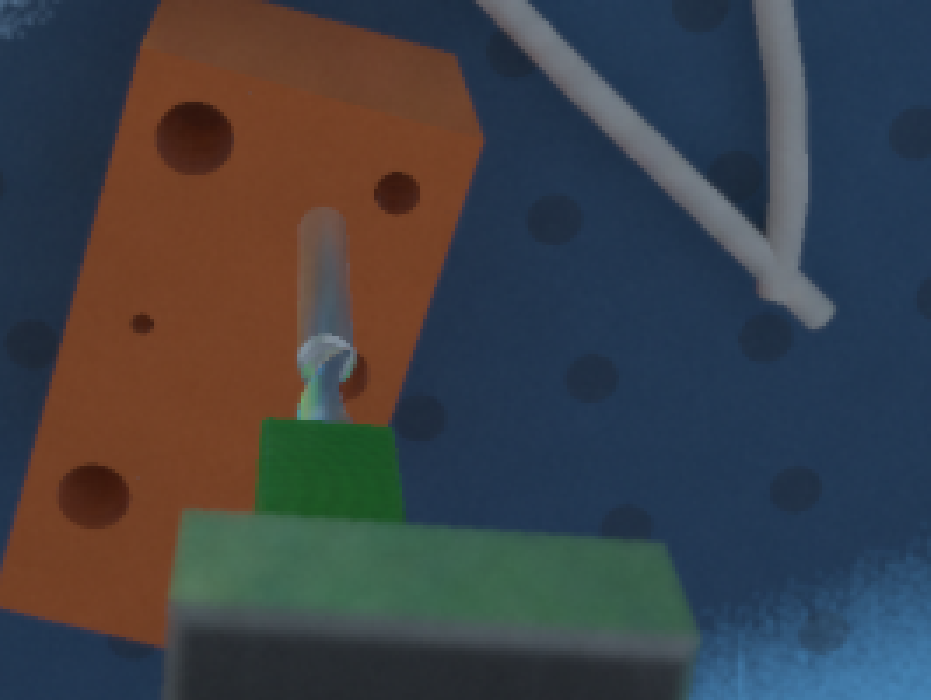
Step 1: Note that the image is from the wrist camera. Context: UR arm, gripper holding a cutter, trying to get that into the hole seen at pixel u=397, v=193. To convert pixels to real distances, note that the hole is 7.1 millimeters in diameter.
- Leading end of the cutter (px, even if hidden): (323, 226)
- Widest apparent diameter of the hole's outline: 46 px
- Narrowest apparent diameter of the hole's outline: 42 px
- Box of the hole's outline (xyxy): [374, 171, 420, 214]
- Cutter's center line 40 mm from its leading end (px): (326, 370)
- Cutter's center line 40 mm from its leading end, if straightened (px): (325, 369)
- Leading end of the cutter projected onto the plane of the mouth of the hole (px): (322, 190)
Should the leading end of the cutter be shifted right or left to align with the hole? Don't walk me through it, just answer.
Right
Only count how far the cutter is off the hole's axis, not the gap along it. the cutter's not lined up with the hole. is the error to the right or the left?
to the left
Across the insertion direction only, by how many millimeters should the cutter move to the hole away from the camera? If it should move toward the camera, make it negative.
+1 mm
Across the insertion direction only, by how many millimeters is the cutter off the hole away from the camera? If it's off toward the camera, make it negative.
-1 mm
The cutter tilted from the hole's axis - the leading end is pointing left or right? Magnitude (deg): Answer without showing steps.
0 degrees
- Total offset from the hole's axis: 12 mm
